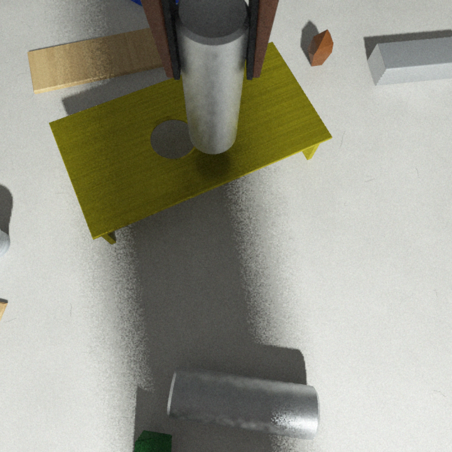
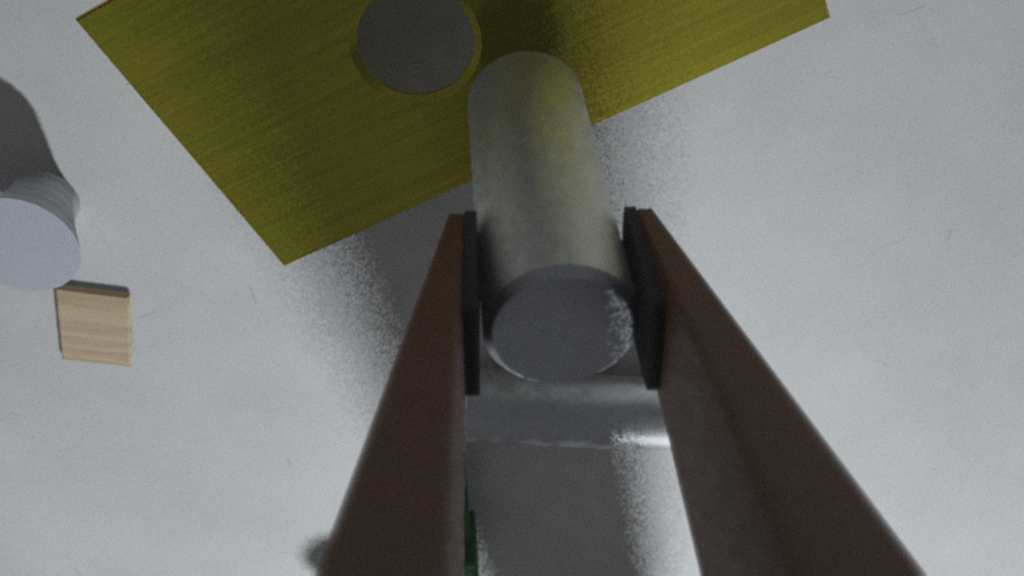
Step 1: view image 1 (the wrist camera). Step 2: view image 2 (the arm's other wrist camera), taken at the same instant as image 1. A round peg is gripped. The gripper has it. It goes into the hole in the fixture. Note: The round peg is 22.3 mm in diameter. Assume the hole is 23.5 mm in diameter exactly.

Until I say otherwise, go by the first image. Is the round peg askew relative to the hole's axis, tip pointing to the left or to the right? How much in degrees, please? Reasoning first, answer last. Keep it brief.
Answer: Tip at (212, 134)
50 mm back along its center line: (212, 53)
If it were straight, that would be at (212, 53)
The difference has a component of 0.4 px to the right
At about 2.98 px/mm, that's 0.4 / 2.98 = 0.1 mm
Its rear end leans asin(0.1 / 50) = 0° that way
=> 0 degrees

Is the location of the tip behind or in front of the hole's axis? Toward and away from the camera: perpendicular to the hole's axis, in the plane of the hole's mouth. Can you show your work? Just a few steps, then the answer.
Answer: The first image: tip at (212, 134), hole at (172, 137)
The second image: tip at (525, 101), hole at (415, 44)
Let g be the gap along the axis, d the offset away from the first image's camera, and s the offset to the right in the first image
s ≈ 19.8 mm
In the first image it looks -2.0 mm out along the axis: 0.53 g + 0.85 d - 0.09 s = -2.0
In the second image it looks 9.5 mm out along the axis: 0.42 g - 0.88 d - 0.21 s = 9.5
Solving: g = 13.9 mm, d = -8.9 mm
=> In front

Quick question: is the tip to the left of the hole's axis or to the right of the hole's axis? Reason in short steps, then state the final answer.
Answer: Tip at (212, 134), hole at (172, 137)
Gap along the axis ≈ 13.8 mm
Pushed straight in, it lands at (212, 149)
Its miss has a component of 38.5 px to the right
Scale that way ≈ 1.95 px/mm
Offset = 38.5 / 1.95 = 19.7 mm
=> Right

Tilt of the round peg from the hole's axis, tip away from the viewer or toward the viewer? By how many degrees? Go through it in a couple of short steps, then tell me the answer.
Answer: Tip at (212, 134)
50 mm back along its center line: (212, 53)
If it were straight, that would be at (212, 53)
The difference has a component of 0.7 px toward the viewer
At about 2.45 px/mm, that's 0.7 / 2.45 = 0.3 mm
Its rear end leans asin(0.3 / 50) = 0° that way
=> 0 degrees
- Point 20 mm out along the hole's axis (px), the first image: (167, 114)
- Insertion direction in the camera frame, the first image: [-0.03, 0.29, 0.96]
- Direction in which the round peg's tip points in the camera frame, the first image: [-0.04, 0.28, 0.96]
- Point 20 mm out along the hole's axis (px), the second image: (414, 91)
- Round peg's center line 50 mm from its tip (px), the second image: (550, 261)
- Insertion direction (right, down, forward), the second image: [-0.07, -0.64, 0.77]
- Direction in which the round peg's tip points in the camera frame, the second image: [-0.07, -0.64, 0.76]
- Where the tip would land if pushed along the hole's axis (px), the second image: (520, 69)

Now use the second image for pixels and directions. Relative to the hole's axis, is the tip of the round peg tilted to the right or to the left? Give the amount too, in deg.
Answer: 0 degrees

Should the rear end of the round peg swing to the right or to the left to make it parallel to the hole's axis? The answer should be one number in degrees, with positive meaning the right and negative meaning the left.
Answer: 0
